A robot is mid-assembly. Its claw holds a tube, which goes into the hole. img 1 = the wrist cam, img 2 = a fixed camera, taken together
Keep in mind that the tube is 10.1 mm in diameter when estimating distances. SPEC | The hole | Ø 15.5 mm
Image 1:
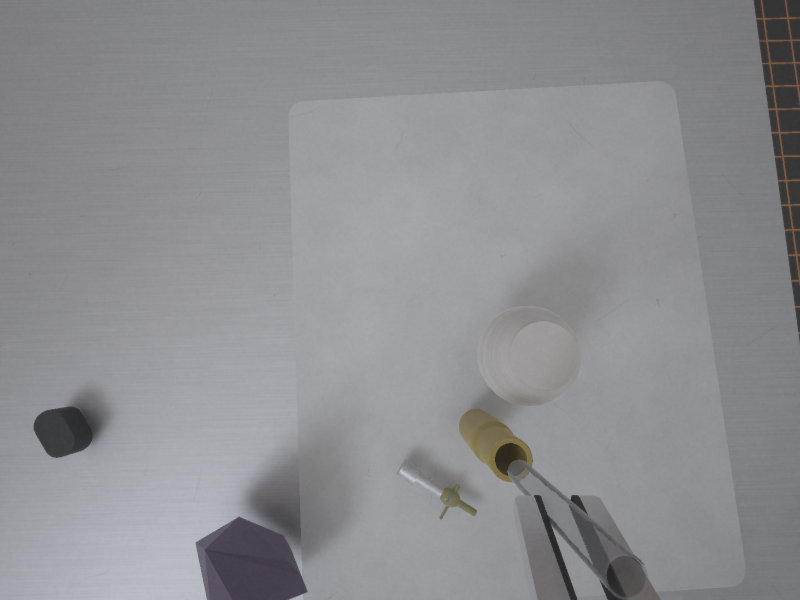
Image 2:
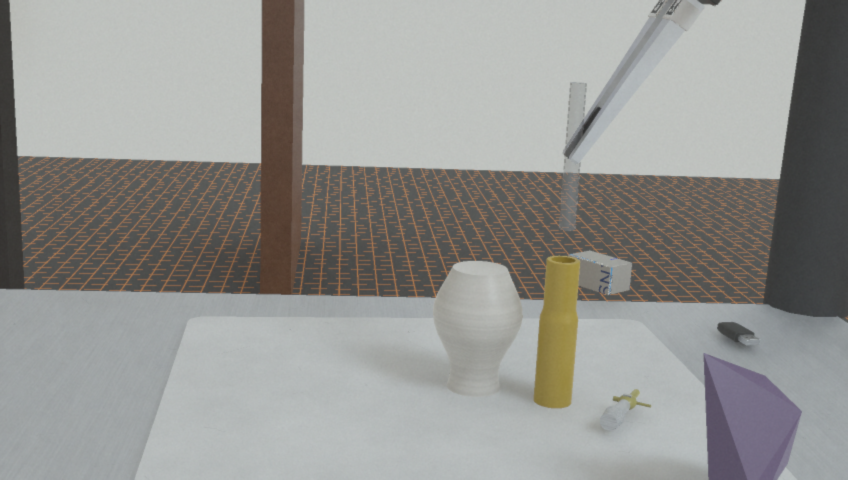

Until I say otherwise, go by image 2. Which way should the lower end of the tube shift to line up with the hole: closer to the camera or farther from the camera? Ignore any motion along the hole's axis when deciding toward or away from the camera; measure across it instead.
Farther

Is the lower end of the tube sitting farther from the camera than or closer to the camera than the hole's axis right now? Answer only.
Closer

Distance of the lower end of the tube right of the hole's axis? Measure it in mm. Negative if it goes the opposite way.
1
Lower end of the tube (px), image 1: (519, 471)
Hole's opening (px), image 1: (511, 459)
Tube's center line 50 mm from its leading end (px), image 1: (561, 513)
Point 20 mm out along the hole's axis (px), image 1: (522, 470)
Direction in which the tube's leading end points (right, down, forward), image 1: [0.00, 0.12, 0.99]
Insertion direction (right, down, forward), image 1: [0.00, 0.12, 0.99]
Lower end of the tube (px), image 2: (567, 229)
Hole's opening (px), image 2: (563, 259)
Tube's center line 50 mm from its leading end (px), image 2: (573, 149)
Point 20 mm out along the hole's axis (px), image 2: (565, 228)
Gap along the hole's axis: 20 mm
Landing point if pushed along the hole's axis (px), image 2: (564, 260)
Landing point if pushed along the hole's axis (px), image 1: (507, 460)
